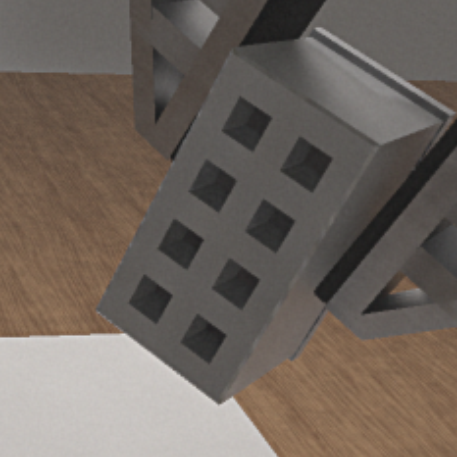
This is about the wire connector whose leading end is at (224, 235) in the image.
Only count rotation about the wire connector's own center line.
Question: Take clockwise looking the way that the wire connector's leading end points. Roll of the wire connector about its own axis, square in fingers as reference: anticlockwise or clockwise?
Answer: Clockwise
